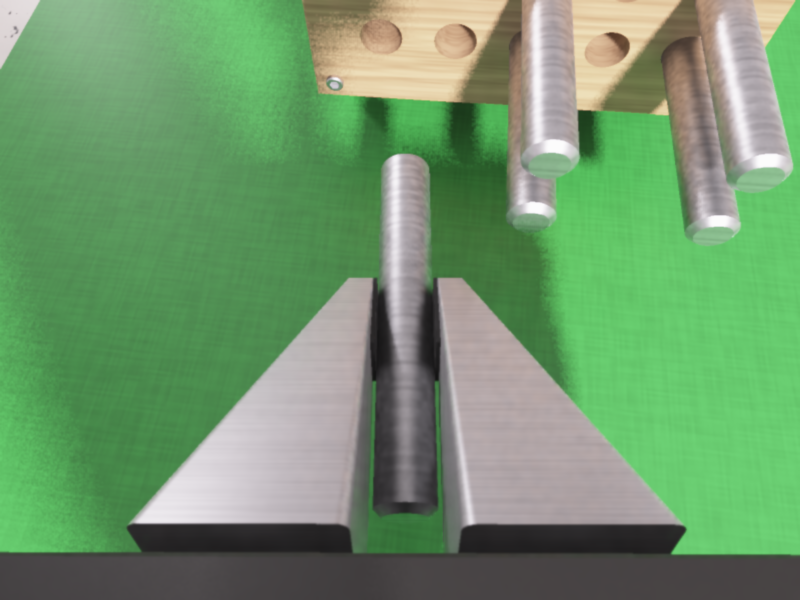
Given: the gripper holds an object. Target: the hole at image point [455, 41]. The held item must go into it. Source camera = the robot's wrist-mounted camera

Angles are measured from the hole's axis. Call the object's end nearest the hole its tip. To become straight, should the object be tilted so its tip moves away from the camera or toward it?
It should be tilted so its tip moves toward the camera.

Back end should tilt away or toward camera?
away

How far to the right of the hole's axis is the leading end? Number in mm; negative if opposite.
-9.0

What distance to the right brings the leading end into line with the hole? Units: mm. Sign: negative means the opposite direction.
9.0

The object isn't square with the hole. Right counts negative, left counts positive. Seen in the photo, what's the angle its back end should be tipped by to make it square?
5.1°

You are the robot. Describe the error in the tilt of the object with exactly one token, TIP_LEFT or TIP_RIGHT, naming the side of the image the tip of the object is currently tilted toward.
TIP_LEFT

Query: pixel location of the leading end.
(405, 166)

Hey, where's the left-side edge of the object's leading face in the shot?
(388, 165)

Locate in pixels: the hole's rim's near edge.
(457, 23)

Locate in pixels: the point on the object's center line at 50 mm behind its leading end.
(405, 375)

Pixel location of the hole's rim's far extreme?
(453, 58)

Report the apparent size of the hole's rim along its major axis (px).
43 px

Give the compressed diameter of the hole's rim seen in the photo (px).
35 px

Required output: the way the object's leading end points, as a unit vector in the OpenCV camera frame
[0.00, -0.86, 0.51]

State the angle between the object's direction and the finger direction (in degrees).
16.0°

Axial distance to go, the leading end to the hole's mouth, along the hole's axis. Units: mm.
40.3 mm

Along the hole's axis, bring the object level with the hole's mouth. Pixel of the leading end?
(419, 38)
